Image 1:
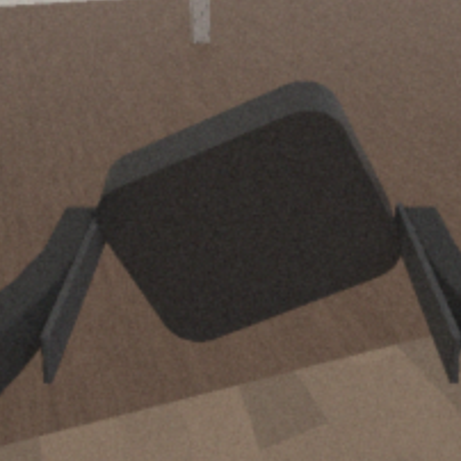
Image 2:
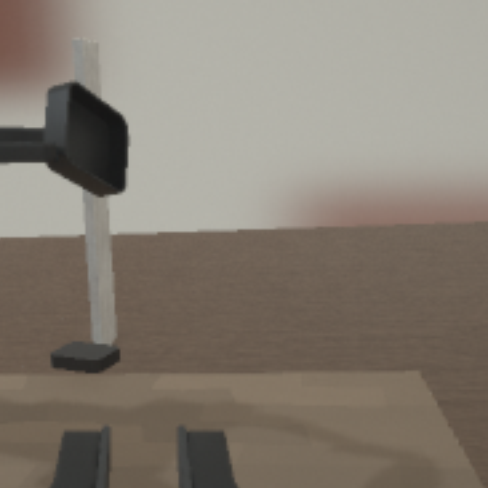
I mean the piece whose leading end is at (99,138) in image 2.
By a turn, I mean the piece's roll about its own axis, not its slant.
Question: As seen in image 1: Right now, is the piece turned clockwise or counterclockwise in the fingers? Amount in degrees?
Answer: counterclockwise, 26 deg
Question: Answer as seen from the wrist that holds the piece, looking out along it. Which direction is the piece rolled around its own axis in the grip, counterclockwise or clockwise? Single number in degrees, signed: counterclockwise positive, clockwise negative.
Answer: 26
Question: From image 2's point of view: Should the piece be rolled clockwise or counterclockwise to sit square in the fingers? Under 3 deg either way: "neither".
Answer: counterclockwise
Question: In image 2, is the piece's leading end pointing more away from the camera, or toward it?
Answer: toward
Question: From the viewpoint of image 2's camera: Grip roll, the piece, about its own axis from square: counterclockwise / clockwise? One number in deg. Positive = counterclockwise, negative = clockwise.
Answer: -26
